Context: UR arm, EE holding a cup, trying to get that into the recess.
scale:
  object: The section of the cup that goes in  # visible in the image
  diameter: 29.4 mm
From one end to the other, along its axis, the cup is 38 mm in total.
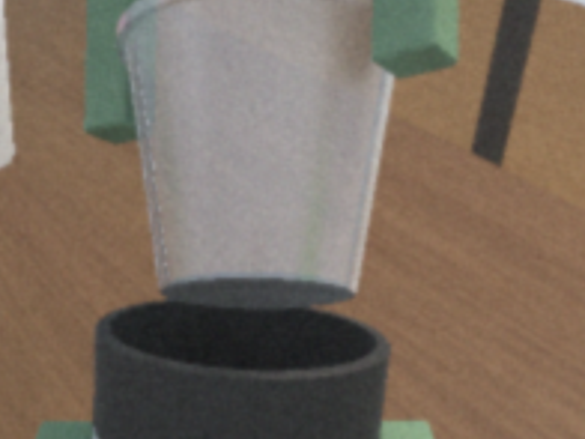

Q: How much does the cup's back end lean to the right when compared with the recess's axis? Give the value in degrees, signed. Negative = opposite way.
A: -3

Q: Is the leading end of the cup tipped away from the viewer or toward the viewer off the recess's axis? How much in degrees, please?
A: toward, 22°
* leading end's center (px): [257, 294]
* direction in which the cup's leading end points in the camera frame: [-0.02, 1.00, -0.02]
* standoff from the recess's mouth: 6.8 mm
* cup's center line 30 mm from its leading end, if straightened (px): [272, 83]
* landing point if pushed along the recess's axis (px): [254, 338]
